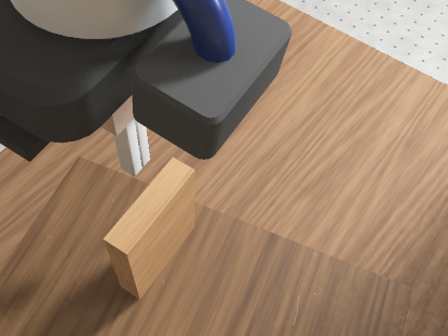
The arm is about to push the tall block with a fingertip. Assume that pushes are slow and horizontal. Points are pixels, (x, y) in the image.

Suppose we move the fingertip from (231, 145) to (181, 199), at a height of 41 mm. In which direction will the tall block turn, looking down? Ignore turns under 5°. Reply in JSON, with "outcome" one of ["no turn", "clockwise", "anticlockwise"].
{"outcome": "no turn"}
